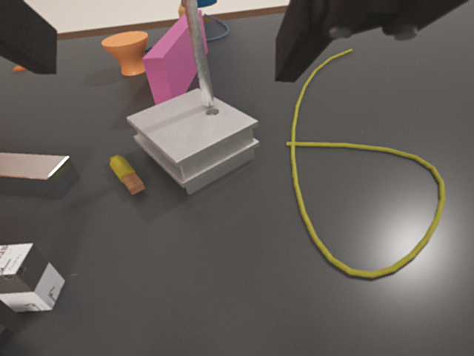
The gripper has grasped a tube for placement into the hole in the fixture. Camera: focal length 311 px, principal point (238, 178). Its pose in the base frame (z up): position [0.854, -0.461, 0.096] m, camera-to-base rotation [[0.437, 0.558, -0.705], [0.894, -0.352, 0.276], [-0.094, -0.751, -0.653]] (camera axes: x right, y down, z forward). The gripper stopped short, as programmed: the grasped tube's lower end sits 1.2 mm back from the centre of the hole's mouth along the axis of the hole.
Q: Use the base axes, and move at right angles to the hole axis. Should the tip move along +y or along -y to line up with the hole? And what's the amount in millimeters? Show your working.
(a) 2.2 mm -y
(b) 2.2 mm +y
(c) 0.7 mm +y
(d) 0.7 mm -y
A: Move right ≈ 1.2 mm, along [0.30, 0.95, 0.00]
Move to the far side ≈ -11.3 mm, along [-0.95, 0.30, 0.00]
y: 1.2 × 0.95 + -11.3 × 0.3 = -2.2 mm
Final answer: a
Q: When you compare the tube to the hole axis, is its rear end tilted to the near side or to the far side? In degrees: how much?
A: Far side, 2°
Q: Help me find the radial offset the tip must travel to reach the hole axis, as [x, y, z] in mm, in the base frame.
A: [11.1, -2.2, 0.0]
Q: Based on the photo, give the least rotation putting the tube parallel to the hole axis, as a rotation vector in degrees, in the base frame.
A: [0, 2, 0]
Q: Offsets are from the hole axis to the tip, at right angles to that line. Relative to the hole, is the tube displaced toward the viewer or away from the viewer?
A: Away from the viewer
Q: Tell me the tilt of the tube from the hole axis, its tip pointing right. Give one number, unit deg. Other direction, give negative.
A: +1
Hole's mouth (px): (212, 112)
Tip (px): (209, 103)
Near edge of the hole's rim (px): (212, 115)
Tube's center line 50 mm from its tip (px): (195, 31)
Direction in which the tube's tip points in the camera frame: [0.12, 0.77, 0.63]
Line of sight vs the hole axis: 62°
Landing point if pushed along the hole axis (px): (209, 105)
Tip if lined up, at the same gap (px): (211, 110)
